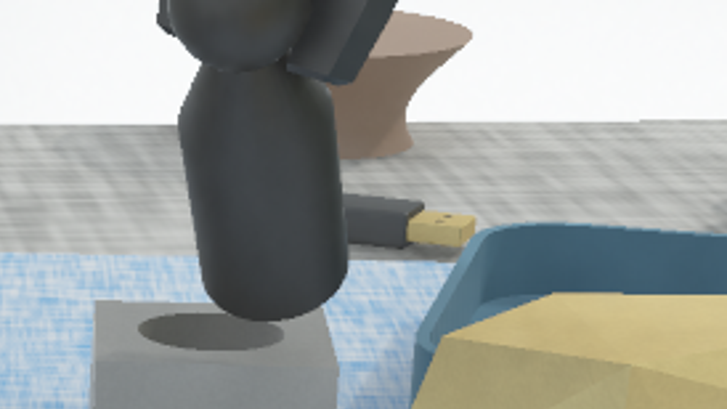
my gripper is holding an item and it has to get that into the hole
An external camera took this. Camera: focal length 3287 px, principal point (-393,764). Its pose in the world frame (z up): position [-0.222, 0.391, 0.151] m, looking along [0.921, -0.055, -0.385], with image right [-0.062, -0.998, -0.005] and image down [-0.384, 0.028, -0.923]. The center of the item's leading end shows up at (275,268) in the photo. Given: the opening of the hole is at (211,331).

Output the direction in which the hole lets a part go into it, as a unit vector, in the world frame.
[0.00, 0.00, -1.00]

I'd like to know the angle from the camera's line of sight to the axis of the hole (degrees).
75

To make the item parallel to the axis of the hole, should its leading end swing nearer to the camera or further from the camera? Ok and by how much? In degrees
34° nearer

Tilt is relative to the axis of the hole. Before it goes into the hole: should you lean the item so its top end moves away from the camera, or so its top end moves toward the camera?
away

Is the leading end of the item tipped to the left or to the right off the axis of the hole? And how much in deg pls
8° right

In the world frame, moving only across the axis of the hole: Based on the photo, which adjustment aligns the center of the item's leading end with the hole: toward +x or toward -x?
+x

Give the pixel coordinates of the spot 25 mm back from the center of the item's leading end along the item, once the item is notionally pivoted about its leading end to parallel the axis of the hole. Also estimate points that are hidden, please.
(286,121)

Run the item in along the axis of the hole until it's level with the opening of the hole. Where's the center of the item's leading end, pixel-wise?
(269,341)

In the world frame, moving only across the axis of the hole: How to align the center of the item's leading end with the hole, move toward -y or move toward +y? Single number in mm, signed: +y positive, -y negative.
8.4

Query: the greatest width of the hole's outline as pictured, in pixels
147

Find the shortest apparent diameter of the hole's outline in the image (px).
38

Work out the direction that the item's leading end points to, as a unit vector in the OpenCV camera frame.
[0.25, 0.56, 0.79]

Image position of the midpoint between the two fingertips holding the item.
(251,60)

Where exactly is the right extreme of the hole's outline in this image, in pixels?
(285,334)

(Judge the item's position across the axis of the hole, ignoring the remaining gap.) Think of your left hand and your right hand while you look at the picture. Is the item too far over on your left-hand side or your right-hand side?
It's too far over on the right-hand side.

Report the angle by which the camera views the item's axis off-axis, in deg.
43
